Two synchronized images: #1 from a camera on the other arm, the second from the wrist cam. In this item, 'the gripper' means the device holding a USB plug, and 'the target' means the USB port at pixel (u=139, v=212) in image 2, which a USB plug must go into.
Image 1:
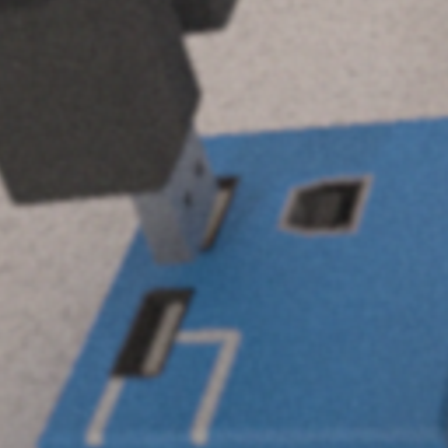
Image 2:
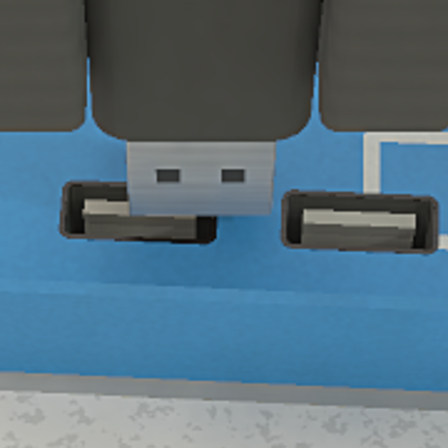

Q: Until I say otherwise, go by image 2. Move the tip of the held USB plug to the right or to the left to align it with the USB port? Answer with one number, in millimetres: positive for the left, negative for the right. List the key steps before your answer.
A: Tip at (199, 194), USB port at (139, 212)
Gap along the axis ≈ 2.1 mm
Pushed straight in, it lands at (199, 209)
Its miss has a component of 60.6 px to the right
Scale that way ≈ 11.72 px/mm
Offset = 60.6 / 11.72 = 5.2 mm
Answer: 5.2

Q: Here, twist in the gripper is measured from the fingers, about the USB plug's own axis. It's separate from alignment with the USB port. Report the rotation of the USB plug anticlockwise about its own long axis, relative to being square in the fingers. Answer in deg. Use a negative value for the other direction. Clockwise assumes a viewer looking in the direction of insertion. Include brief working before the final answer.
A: Across its tip, its midline runs from (128, 194) to (271, 194)
Square in the fingers, that would run from (128, 194) to (271, 194)
So it's rolled about 0°
Answer: 0
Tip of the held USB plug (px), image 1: (188, 228)
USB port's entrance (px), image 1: (202, 213)
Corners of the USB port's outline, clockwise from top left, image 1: (197, 180), (238, 177), (208, 249), (165, 251)
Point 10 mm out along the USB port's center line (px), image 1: (176, 141)
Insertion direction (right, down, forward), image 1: [0.25, 0.81, 0.54]
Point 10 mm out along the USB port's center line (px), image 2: (136, 138)
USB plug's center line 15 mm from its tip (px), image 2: (201, 77)
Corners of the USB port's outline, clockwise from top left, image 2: (68, 184), (213, 190), (211, 240), (63, 233)
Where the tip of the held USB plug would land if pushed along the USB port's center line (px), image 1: (194, 243)

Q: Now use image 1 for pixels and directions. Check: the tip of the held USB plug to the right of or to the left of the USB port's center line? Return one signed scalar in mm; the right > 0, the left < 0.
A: -2.0
